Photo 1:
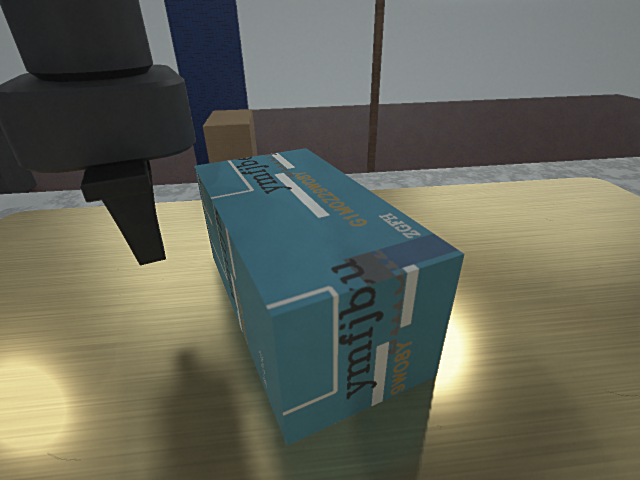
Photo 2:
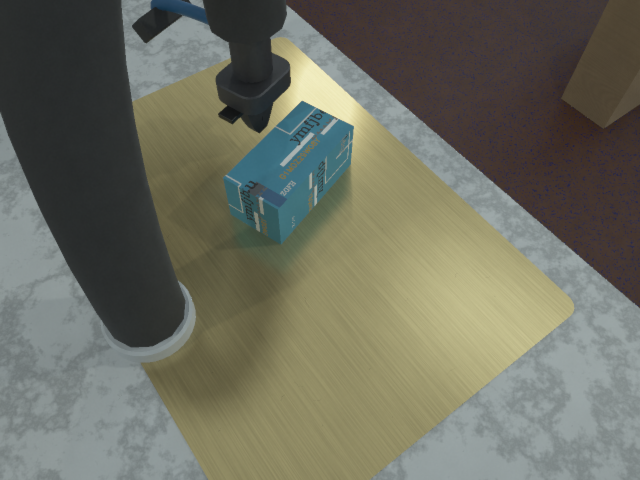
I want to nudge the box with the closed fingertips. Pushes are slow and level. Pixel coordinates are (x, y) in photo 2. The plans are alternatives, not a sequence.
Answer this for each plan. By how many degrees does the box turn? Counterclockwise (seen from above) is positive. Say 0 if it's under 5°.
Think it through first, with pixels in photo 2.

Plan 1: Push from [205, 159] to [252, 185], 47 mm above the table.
Center of mass: [291, 170]
Looking along the push, its line passes 51 mm right of the center of mass.
Pushing on the right turns it counterclockwise.
Answer: 16

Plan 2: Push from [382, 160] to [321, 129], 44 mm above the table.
Center of mass: [291, 170]
Looking along the push, its line passes 63 mm right of the center of mass.
Pushing on the right turns it counterclockwise.
Answer: 25

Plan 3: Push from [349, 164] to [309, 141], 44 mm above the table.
Center of mass: [291, 170]
Looking along the push, its line passes 39 mm right of the center of mass.
Pushing on the right turns it counterclockwise.
Answer: 27
